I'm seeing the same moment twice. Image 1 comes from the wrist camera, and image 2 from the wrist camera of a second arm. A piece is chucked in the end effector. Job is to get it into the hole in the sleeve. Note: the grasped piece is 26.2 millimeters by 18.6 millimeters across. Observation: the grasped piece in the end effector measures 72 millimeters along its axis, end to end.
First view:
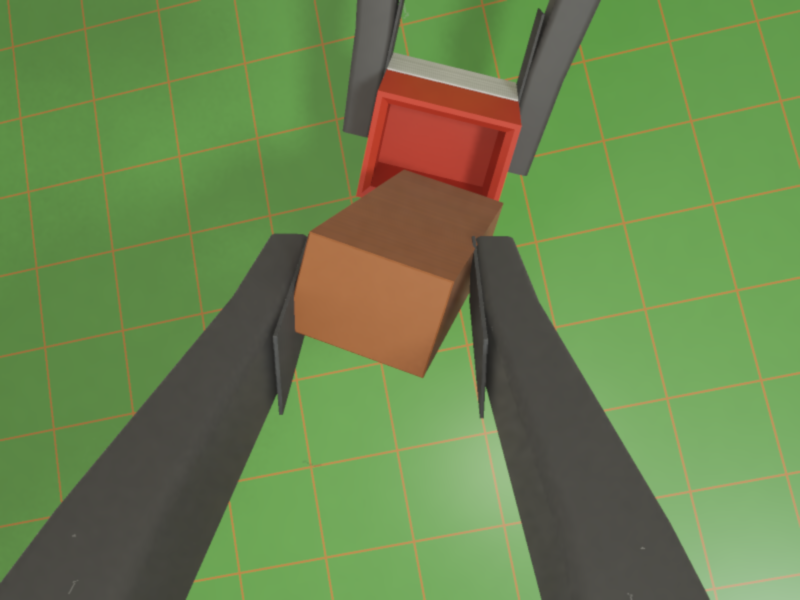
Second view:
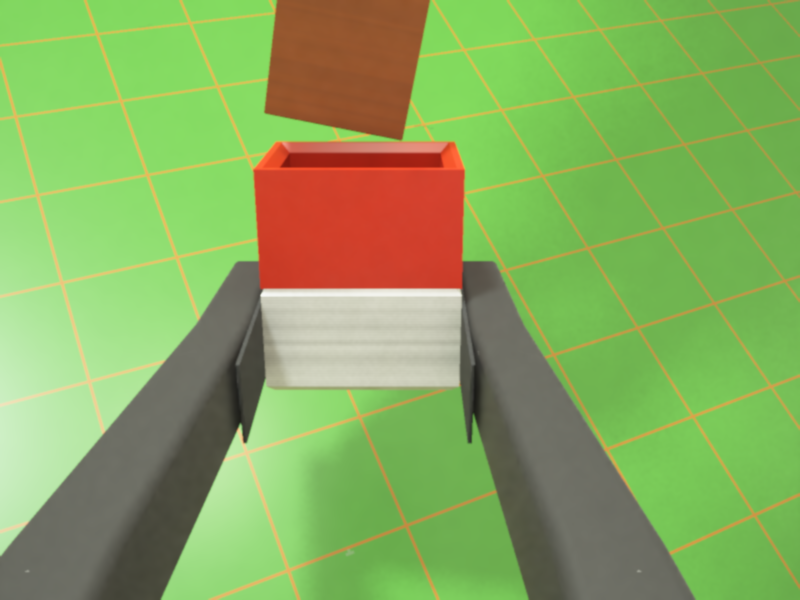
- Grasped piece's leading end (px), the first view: x=442, y=220
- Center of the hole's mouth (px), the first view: x=436, y=162
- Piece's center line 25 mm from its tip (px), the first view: x=422, y=243
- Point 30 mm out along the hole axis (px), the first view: x=429, y=208
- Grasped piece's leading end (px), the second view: x=338, y=113
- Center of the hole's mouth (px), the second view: x=362, y=154
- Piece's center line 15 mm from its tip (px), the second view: x=350, y=36
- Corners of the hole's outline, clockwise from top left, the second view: x=289, y=144, x=440, y=144, x=446, y=166, x=273, y=166
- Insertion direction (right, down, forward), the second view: [0.00, 0.94, 0.35]
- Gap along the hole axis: 6 mm
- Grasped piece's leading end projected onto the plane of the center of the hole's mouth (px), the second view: x=339, y=142
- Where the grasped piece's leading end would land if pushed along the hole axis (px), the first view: x=443, y=211

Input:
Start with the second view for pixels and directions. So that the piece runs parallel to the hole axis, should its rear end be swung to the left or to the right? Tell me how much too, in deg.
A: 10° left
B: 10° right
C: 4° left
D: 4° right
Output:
A

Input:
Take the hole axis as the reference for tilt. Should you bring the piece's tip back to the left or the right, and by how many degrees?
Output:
The right, 10°

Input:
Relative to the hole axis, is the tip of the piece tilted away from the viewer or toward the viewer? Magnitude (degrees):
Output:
Away, 10°

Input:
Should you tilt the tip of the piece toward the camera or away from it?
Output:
toward

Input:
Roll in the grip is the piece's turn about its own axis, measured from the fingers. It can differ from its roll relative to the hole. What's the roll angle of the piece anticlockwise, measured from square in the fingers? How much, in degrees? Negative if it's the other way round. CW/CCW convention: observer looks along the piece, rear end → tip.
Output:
-16

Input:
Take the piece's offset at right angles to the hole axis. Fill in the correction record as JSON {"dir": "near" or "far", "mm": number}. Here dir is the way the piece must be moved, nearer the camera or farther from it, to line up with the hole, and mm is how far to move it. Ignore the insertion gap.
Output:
{"dir": "near", "mm": 13}

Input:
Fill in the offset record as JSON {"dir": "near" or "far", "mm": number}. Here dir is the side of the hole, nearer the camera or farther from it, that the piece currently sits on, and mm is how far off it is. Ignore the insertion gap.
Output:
{"dir": "far", "mm": 13}

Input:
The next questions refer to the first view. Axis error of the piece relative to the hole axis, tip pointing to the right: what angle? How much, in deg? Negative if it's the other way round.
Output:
9

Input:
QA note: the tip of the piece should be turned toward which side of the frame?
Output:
Left
